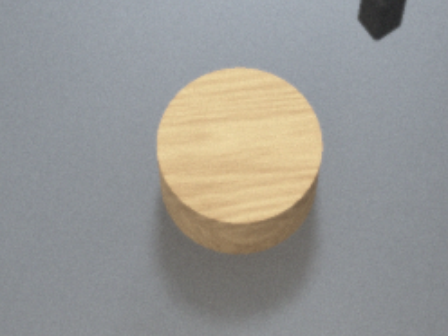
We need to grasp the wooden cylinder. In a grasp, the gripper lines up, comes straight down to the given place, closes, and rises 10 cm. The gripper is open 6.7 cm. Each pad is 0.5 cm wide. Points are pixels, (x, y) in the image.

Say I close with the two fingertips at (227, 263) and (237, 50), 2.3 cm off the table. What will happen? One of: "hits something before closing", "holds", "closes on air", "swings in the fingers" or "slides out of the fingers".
holds
